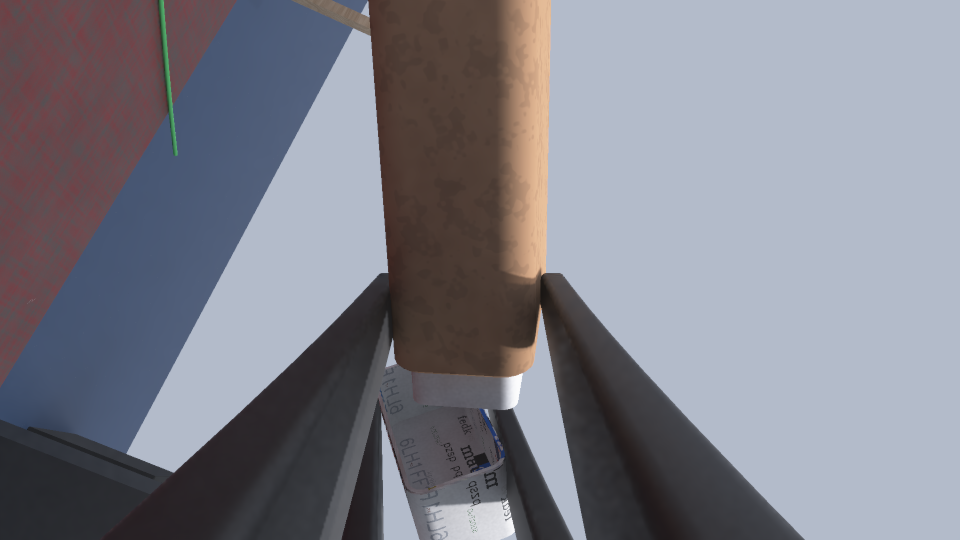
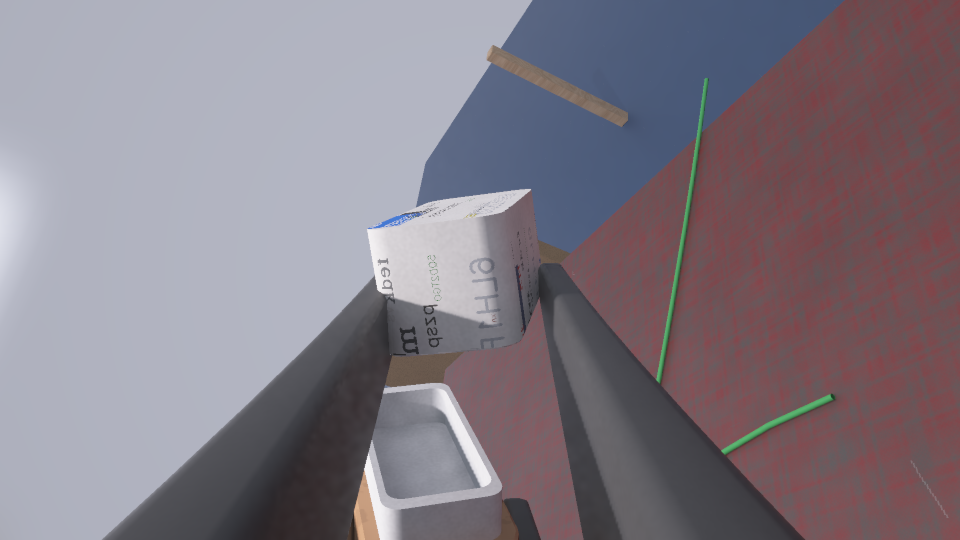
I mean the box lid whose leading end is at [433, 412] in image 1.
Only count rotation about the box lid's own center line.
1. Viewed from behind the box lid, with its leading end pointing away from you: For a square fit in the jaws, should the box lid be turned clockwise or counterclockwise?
counterclockwise
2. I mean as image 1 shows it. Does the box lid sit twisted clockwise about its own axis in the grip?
no
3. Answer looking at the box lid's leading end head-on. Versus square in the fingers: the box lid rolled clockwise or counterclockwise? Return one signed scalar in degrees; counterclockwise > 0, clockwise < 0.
10
